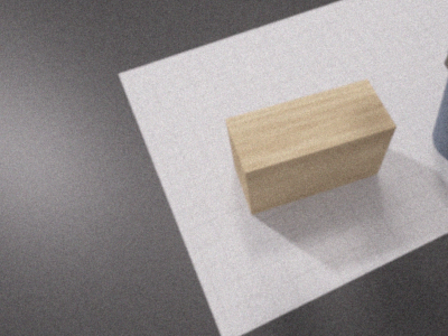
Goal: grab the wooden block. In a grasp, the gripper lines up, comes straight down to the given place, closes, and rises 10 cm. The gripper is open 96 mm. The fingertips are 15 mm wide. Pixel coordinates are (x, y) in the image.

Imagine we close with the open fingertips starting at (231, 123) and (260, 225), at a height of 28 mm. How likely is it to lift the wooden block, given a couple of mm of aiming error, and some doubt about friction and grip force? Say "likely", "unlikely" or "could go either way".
likely
